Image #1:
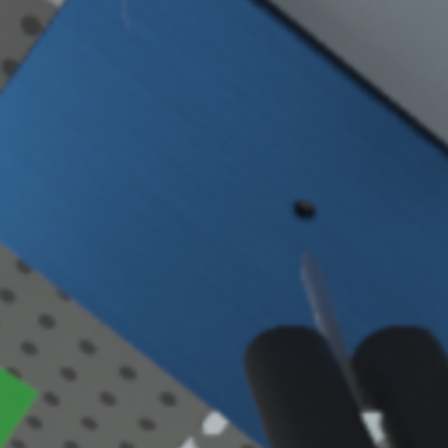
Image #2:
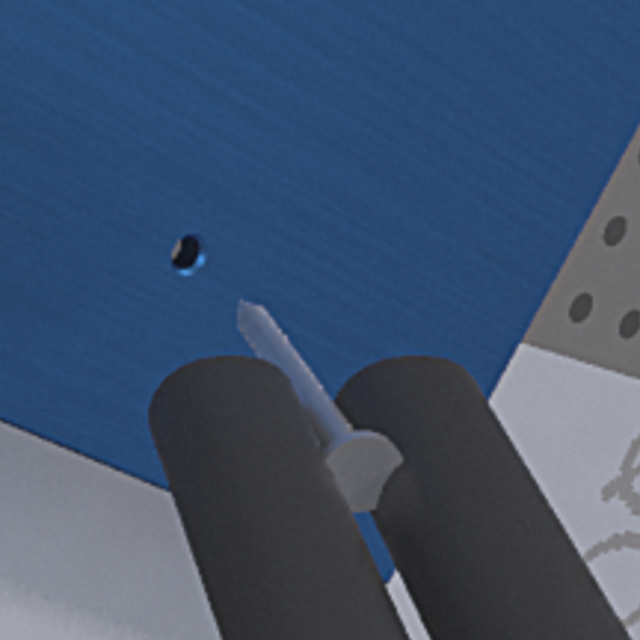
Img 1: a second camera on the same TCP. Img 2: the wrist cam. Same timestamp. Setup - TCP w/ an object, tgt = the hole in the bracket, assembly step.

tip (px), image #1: [305, 251]
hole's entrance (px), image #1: [303, 211]
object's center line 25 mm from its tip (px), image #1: [344, 371]
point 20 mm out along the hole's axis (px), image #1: [267, 289]
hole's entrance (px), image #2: [189, 254]
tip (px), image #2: [240, 303]
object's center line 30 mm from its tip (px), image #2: [340, 443]
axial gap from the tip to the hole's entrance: 10.7 mm
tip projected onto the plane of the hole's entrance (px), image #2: [164, 268]
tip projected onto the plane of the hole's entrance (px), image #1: [323, 211]
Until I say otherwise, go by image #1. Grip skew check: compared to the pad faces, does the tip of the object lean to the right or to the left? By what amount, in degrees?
0°
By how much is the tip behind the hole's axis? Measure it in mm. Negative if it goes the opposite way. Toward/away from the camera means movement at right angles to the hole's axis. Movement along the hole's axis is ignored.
-1.4
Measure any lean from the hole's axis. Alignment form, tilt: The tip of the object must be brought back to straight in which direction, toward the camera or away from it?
The tip must be brought back 5° toward the camera.
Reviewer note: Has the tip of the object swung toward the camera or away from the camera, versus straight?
The tip has swung 5° away from the camera.
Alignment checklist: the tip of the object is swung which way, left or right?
left
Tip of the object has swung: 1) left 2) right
1
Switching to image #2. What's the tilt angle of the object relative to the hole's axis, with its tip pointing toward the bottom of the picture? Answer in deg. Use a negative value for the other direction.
-12
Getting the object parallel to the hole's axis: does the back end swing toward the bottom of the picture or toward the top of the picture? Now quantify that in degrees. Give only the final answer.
up, 12°
